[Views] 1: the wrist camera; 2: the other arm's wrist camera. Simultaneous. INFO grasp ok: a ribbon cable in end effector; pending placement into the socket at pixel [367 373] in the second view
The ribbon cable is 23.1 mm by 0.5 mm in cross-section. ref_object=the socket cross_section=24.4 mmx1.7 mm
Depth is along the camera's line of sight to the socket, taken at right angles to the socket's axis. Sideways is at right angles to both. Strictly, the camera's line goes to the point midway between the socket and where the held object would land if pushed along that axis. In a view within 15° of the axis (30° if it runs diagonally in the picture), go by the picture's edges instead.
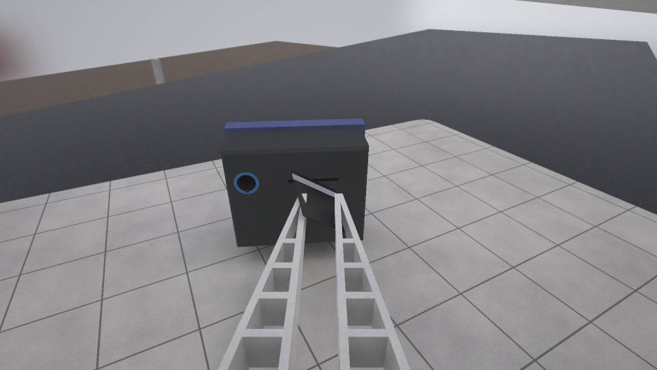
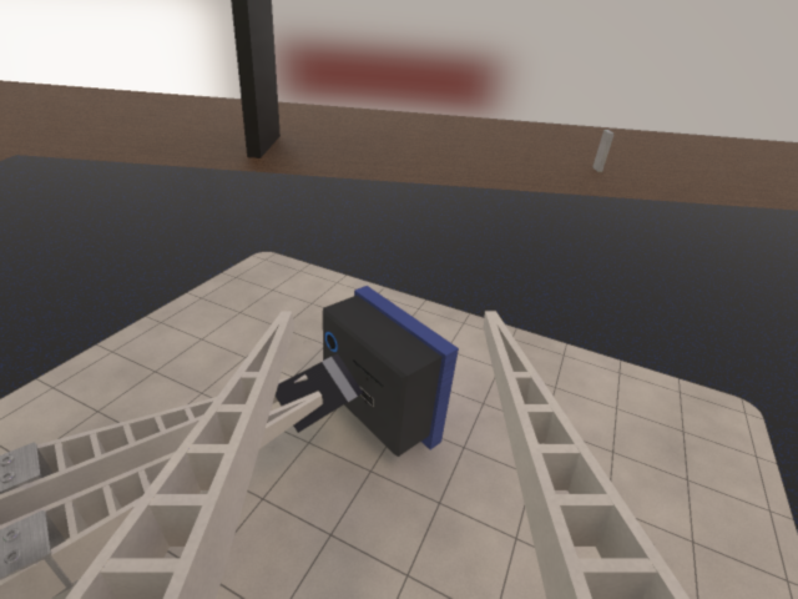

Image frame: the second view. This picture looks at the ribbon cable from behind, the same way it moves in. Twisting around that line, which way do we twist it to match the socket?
Counterclockwise.
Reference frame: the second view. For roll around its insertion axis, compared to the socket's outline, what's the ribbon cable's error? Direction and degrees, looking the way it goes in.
Clockwise 31°
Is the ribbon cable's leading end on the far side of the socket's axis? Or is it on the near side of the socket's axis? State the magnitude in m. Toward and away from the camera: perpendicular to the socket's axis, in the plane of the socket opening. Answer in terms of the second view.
0.005 m to the near side
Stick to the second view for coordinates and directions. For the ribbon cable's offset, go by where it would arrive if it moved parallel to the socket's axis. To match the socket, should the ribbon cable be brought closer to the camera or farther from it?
Farther
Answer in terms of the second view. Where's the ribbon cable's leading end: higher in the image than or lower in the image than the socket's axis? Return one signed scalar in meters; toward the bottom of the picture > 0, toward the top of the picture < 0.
-0.004
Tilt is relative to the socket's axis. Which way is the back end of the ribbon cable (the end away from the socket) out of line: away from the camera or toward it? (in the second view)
Toward it
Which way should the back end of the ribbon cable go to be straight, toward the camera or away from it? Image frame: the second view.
Away from the camera, by 7°.
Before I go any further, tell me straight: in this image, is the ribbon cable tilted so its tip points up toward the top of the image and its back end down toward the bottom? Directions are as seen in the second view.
Yes
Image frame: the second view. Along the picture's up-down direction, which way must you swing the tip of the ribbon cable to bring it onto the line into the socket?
Downward
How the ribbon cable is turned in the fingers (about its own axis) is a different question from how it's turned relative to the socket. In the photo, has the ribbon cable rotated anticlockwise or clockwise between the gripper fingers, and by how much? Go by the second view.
It has rotated 31° clockwise between the fingers.
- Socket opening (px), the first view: (313, 180)
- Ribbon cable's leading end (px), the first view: (314, 180)
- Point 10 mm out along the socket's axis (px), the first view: (314, 191)
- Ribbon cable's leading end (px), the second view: (350, 373)
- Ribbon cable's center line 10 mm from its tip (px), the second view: (334, 381)
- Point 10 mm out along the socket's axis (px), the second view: (351, 381)
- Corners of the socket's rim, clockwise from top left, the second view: (353, 359), (382, 385), (382, 387), (353, 362)
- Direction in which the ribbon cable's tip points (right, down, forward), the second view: [0.66, -0.30, 0.69]
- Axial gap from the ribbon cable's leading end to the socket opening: 0.011 m
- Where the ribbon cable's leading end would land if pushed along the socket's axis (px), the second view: (367, 364)
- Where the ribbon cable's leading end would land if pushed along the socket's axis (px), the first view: (313, 169)
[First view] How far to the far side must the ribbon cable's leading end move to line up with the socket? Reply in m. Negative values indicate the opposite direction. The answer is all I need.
0.006
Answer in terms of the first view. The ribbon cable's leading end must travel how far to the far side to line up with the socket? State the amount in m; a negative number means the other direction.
0.006
